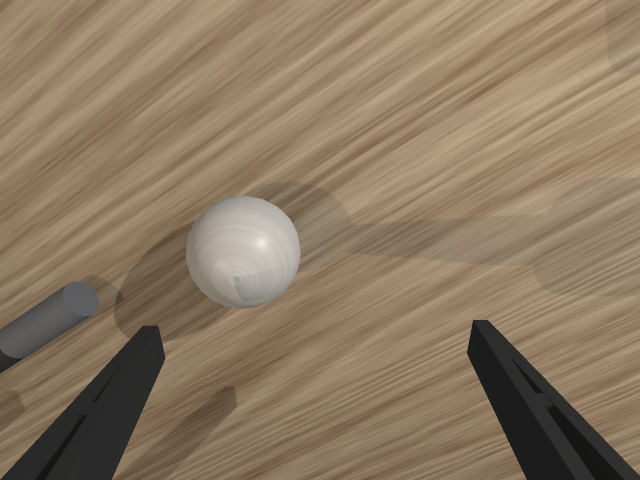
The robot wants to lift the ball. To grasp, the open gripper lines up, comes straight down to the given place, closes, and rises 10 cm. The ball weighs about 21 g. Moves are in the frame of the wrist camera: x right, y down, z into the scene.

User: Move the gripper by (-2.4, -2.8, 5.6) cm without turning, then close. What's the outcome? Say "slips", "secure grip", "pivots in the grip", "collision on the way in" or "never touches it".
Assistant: secure grip

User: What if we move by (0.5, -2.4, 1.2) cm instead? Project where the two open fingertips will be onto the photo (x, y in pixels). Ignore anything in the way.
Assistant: (195, 251) and (471, 247)

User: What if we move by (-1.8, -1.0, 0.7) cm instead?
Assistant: (108, 298) and (398, 294)
